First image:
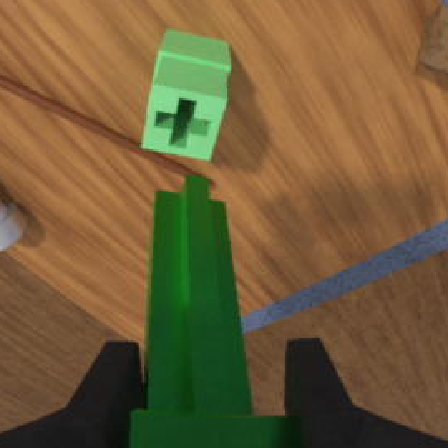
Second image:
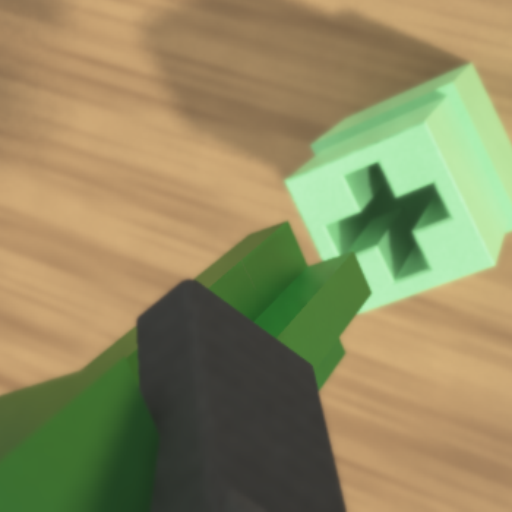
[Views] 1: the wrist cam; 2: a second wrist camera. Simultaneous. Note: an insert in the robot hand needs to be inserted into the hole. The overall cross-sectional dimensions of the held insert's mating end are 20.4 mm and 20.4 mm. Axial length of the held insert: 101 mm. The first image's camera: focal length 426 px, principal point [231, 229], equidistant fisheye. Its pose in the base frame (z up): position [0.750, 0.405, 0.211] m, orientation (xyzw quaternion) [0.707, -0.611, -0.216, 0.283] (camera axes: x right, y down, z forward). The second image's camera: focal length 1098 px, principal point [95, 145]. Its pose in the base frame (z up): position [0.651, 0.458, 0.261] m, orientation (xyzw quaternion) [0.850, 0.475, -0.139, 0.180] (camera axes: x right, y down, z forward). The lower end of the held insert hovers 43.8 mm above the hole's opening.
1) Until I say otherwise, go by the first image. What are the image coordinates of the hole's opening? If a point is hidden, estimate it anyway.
[182, 124]

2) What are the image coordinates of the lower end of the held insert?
[188, 204]

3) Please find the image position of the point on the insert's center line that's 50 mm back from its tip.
[194, 353]

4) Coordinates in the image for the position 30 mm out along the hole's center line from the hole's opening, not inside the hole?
[177, 168]

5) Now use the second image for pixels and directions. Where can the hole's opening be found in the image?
[385, 222]

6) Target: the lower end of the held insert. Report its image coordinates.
[297, 292]

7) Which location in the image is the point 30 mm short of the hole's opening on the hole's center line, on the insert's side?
[352, 269]

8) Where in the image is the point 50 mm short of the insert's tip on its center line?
[154, 446]

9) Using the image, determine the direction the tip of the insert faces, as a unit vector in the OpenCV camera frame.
[0.45, -0.20, 0.87]

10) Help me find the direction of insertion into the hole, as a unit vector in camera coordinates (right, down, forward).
[0.41, -0.17, 0.90]

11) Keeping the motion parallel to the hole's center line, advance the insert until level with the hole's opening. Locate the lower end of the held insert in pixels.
[356, 220]

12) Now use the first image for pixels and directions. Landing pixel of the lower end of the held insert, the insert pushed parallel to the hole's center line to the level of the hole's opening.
[193, 132]

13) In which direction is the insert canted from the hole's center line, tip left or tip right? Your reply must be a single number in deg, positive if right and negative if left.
-3

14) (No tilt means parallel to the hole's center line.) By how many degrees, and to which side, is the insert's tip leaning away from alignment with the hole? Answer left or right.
3 degrees, left

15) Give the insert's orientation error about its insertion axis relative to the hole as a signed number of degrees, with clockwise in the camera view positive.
2°

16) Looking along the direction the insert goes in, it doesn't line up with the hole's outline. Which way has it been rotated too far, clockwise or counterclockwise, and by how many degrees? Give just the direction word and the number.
clockwise 2

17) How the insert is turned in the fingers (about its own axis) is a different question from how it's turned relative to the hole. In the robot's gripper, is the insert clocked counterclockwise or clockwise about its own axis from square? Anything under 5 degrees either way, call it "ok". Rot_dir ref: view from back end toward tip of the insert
clockwise

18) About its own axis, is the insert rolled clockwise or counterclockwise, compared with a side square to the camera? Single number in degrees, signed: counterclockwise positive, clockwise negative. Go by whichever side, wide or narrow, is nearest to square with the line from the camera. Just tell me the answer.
-15

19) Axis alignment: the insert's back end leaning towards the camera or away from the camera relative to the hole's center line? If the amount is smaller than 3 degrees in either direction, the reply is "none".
none

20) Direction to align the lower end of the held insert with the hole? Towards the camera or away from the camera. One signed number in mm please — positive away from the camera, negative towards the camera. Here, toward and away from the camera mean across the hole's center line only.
-2.7

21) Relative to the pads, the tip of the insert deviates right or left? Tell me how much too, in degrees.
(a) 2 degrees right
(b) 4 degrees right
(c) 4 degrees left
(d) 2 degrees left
c
